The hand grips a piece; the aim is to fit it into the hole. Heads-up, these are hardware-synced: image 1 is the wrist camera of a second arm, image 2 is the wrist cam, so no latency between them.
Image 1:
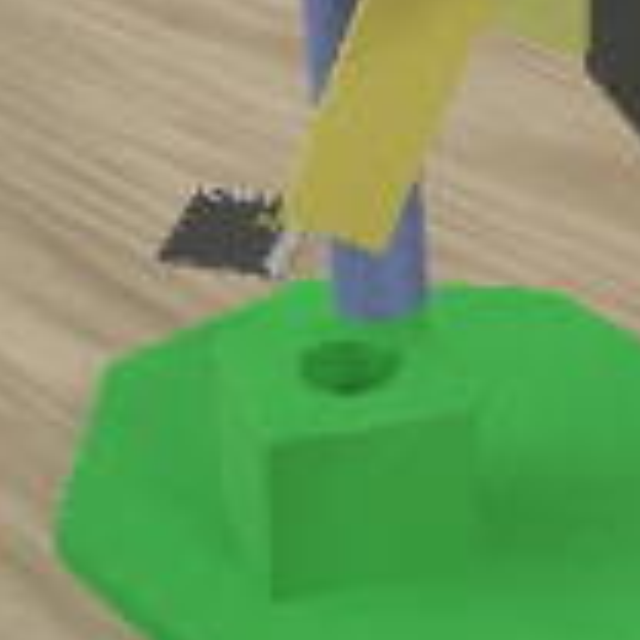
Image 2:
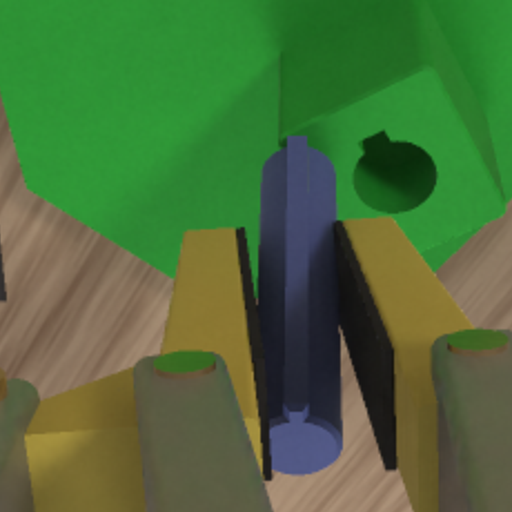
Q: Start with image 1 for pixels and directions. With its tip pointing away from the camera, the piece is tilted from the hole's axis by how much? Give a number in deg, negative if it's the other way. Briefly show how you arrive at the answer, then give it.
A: If it were straight, the piece would be seen about 57° from end-on
It's seen about 59° from end-on
Its tail end leans 59 - 57 = 2° further from the camera, so its tip points nearer to the camera
Final answer: -2
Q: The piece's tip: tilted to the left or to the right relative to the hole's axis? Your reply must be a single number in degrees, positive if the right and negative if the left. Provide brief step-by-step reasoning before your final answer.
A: Tip at (375, 304)
30 mm back along its center line: (349, 42)
If it were straight, that would be at (378, 45)
The difference has a component of 28.9 px to the left
At about 10.45 px/mm, that's 28.9 / 10.45 = 2.8 mm
Its tail end leans asin(2.8 / 30) = 5° that way, so its tip points to the right
Final answer: 5
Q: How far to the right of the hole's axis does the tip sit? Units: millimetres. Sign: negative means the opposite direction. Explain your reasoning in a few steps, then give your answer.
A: Tip at (375, 304), hole at (346, 367)
Gap along the axis ≈ 0.5 mm
Pushed straight in, it lands at (375, 308)
Its miss has a component of 29.1 px to the right
Scale that way ≈ 9.94 px/mm
Offset = 29.1 / 9.94 = 2.9 mm
Final answer: 2.9
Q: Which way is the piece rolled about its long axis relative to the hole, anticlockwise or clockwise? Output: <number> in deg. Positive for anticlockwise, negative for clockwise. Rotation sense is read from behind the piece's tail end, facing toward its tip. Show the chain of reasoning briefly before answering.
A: Across its tip, its midline runs from (333, 303) to (418, 305)
Matched to the hole, that would run from (334, 314) to (416, 295)
So it's rolled about 28° clockwise
Final answer: -28
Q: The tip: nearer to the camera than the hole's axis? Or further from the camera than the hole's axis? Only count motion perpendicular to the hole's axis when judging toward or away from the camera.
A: further
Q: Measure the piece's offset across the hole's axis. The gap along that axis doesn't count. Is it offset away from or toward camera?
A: Away
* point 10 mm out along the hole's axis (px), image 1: (346, 283)
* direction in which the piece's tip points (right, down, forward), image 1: [0.13, 0.87, 0.48]
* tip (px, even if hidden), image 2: (298, 173)
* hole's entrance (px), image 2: (394, 177)
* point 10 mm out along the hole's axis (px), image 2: (400, 226)
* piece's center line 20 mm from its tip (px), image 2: (298, 291)
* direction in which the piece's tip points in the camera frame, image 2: [0.00, -0.73, 0.69]
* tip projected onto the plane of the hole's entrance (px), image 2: (298, 171)
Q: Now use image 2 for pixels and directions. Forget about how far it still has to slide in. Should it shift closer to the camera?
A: No
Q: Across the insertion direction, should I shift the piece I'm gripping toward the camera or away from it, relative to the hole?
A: I should shift it away from the camera.
